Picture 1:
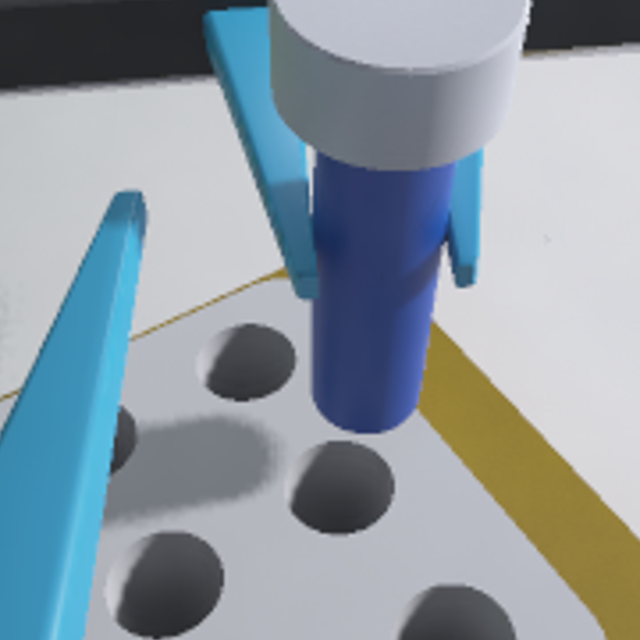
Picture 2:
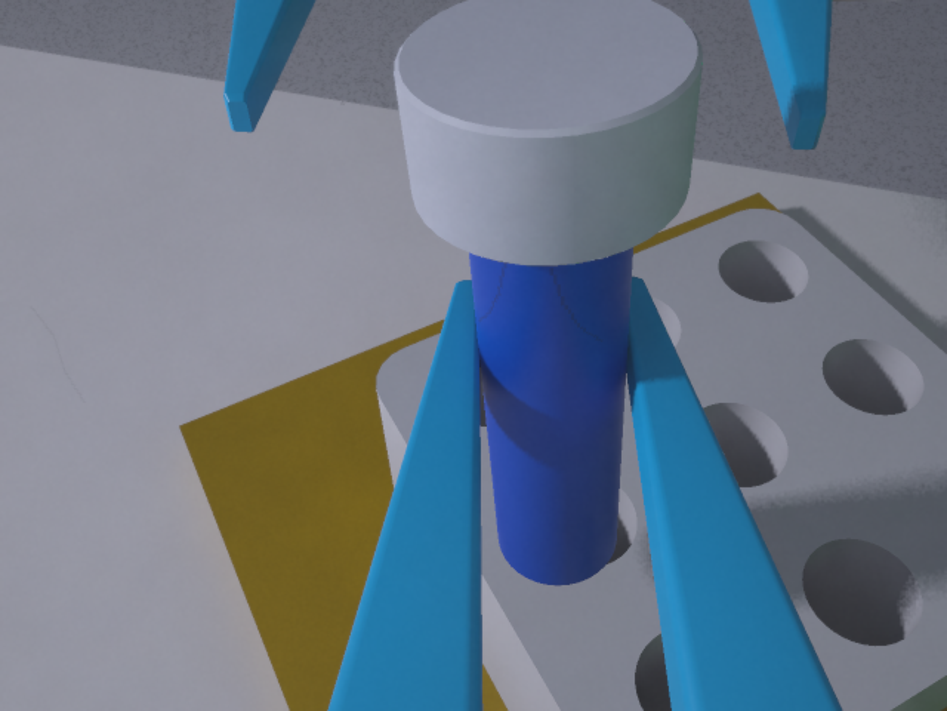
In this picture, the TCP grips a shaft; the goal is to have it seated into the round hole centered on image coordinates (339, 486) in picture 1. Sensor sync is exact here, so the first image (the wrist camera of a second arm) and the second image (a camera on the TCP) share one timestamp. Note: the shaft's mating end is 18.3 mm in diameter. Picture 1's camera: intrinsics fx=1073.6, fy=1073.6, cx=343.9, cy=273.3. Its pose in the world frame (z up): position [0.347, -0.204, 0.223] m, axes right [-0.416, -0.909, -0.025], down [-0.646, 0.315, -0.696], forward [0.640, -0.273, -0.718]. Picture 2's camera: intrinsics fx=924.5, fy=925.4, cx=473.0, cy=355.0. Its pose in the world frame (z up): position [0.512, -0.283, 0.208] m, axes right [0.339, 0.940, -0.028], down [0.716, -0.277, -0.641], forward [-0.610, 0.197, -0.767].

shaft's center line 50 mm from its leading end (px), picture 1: (383,176)
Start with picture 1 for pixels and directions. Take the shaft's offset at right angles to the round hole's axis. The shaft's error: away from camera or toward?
Away from the camera.
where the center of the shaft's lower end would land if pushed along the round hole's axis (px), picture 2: (553,573)
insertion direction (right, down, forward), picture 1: [0.02, 0.70, 0.72]
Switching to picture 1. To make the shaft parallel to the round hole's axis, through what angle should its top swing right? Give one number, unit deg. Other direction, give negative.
-3
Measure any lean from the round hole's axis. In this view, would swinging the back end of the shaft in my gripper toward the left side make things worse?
No
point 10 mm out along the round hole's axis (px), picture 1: (337,452)
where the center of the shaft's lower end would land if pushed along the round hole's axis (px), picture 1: (366,434)
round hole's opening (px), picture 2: (582,518)
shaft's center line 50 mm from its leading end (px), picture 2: (551,289)
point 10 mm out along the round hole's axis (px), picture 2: (586,488)
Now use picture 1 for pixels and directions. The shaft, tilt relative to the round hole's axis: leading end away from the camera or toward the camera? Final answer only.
away
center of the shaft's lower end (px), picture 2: (557,533)
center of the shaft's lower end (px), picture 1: (365,387)
